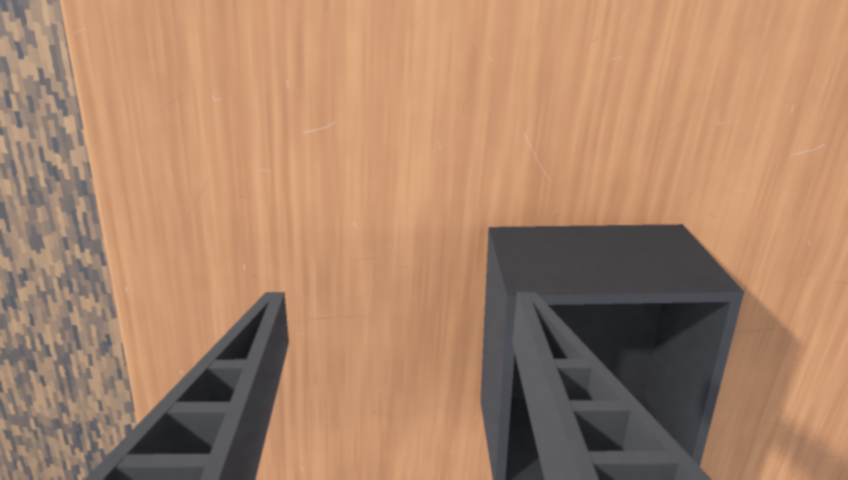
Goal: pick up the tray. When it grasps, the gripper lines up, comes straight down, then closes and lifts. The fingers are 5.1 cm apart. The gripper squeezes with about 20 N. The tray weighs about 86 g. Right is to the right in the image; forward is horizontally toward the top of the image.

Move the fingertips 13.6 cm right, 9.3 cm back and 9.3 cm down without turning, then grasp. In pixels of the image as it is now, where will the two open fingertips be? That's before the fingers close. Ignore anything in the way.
(667, 376) and (786, 376)

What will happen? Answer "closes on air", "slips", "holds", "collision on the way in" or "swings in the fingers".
holds

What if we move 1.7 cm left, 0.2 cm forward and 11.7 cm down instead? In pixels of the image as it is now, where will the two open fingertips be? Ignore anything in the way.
(290, 144) and (423, 145)

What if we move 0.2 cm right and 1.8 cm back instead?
(304, 383) and (520, 382)

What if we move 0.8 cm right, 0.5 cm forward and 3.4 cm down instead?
(333, 231) and (524, 232)

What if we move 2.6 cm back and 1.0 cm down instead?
(302, 382) and (502, 381)

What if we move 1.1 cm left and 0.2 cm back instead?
(240, 326) and (467, 326)

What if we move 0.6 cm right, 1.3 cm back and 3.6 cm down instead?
(333, 286) and (513, 286)

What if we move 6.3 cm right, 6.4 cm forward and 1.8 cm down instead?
(579, 1) and (822, 5)

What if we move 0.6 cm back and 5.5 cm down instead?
(317, 235) and (485, 236)
